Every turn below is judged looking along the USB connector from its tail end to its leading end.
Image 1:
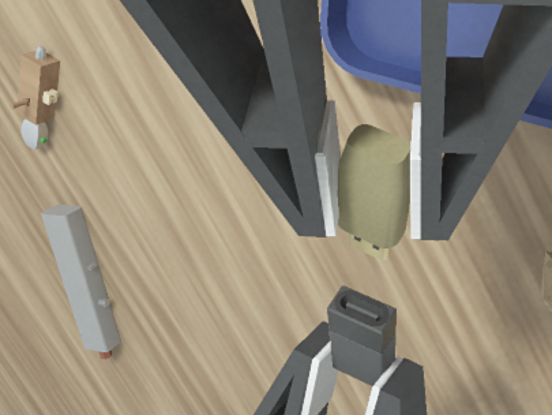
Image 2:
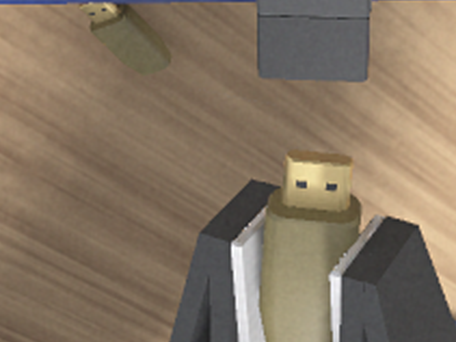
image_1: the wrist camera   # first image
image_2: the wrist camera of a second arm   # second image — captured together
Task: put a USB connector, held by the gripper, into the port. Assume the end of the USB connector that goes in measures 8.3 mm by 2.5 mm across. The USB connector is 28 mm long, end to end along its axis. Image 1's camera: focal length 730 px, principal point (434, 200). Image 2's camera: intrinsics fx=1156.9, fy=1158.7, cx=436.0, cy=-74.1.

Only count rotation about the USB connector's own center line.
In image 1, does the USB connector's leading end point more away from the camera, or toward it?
away
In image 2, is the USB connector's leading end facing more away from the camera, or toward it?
toward
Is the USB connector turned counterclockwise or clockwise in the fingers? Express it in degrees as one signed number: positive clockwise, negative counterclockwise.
23
